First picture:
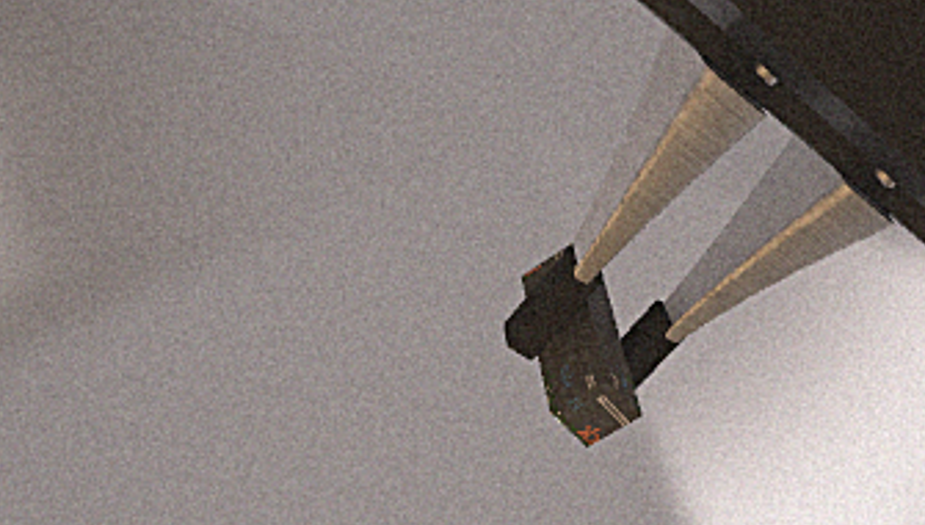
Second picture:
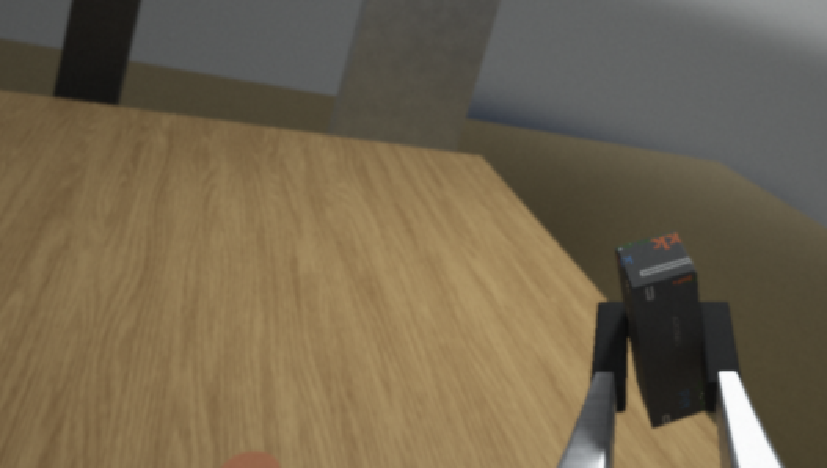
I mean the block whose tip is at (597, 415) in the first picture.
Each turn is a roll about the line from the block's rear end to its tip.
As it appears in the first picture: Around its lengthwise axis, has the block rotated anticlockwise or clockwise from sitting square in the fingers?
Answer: clockwise

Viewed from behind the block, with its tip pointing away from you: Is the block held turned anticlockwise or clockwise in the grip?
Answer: anticlockwise

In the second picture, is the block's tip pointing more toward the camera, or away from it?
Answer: away

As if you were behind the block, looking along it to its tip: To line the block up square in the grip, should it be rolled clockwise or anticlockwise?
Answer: clockwise

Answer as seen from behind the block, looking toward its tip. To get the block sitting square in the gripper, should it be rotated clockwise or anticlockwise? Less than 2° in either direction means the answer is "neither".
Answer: clockwise
